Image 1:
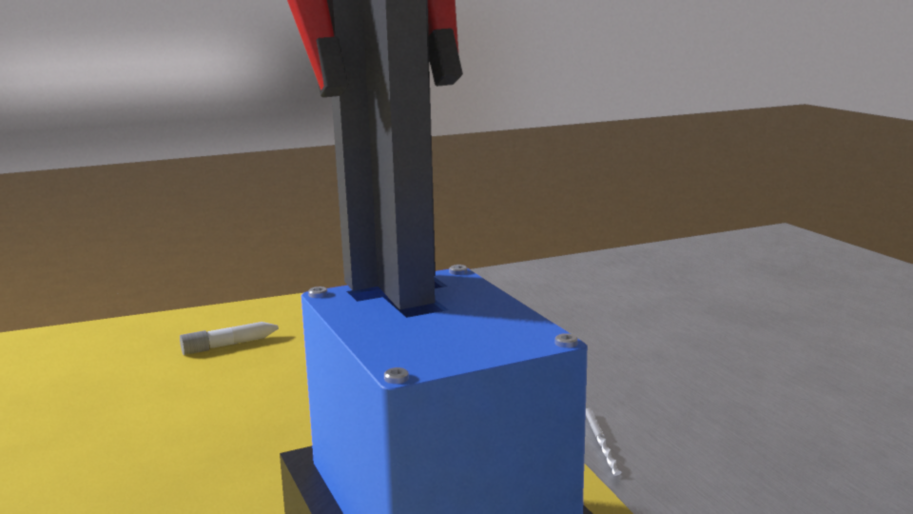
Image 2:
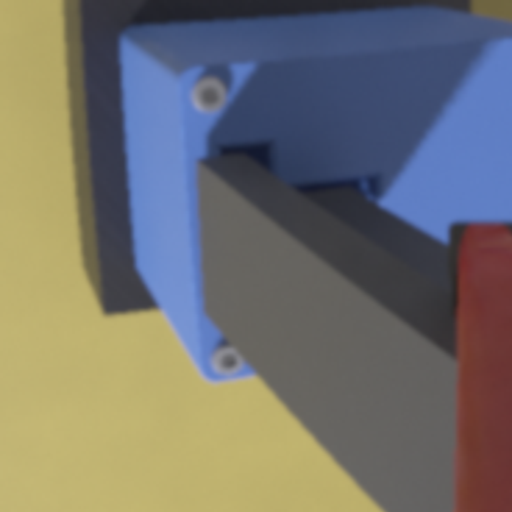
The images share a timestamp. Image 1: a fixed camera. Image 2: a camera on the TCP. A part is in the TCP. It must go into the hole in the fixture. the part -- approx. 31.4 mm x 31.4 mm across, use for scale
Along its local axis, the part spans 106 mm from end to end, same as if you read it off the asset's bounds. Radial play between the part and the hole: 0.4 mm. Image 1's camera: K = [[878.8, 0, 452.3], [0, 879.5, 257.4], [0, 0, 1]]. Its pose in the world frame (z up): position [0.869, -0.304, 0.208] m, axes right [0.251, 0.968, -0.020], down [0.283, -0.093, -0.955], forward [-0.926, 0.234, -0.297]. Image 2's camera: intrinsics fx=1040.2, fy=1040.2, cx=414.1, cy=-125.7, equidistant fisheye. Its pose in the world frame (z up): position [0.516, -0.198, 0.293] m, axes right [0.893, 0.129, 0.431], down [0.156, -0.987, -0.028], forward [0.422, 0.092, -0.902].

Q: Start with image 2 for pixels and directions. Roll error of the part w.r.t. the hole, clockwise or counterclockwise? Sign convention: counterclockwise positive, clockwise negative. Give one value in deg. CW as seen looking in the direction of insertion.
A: -1

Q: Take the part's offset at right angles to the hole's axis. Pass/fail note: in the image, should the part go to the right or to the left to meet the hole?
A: To the right

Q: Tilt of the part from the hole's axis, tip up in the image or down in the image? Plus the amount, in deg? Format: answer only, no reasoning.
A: Up, 2°

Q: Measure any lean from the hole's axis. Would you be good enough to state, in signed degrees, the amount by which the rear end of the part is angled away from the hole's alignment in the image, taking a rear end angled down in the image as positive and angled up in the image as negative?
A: +2°

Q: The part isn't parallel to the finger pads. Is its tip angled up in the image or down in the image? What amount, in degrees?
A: 0°
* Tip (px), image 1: (401, 289)
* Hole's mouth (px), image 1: (408, 298)
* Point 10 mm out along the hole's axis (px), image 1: (407, 270)
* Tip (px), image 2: (276, 227)
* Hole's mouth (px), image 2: (304, 219)
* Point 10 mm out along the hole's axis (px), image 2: (322, 234)
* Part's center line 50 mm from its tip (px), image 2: (400, 323)
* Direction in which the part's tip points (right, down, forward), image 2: [-0.49, 0.00, 0.87]
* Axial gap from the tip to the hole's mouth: 1 mm
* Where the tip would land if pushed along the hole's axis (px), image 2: (274, 225)
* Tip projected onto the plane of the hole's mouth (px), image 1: (401, 293)

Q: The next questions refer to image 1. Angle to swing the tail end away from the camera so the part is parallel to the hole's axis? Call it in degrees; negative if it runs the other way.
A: +4

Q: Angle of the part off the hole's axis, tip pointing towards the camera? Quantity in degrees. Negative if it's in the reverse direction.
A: -4

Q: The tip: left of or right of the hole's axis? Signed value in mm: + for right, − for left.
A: -3
